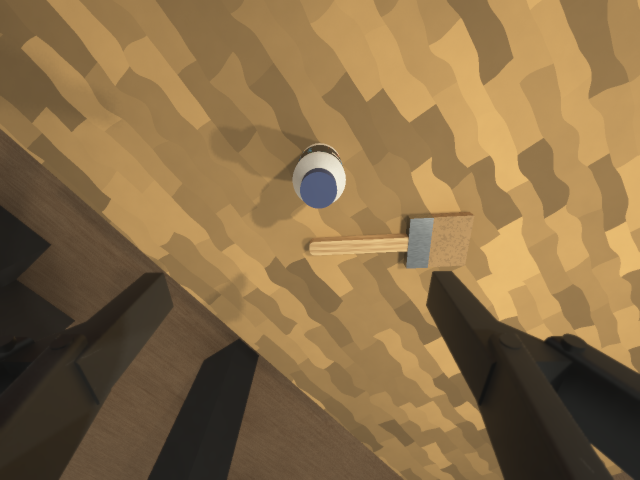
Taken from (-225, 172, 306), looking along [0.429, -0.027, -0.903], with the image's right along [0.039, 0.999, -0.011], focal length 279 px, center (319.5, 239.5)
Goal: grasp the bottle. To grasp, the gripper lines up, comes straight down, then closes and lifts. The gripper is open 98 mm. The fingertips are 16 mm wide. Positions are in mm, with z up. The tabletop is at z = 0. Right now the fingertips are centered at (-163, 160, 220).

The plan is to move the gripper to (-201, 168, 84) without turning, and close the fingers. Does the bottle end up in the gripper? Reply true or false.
false

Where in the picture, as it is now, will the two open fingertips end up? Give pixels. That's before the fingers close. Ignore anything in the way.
(255, 142) and (384, 140)
